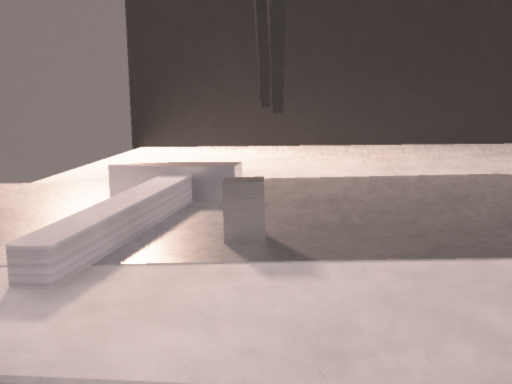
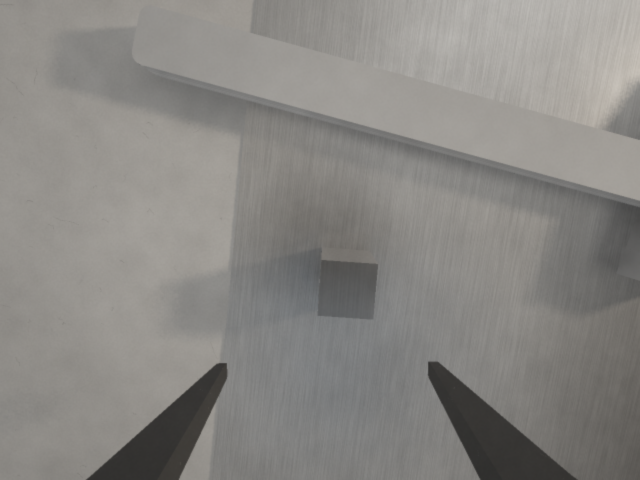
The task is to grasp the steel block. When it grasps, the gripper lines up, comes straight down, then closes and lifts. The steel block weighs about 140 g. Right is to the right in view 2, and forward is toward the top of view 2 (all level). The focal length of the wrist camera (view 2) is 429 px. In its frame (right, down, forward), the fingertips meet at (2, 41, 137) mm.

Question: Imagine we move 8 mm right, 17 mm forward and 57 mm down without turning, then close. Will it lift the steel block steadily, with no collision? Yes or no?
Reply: Yes

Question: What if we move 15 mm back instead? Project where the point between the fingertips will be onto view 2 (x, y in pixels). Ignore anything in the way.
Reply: (327, 414)

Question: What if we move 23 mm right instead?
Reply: (400, 369)

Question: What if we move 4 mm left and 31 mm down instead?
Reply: (316, 334)
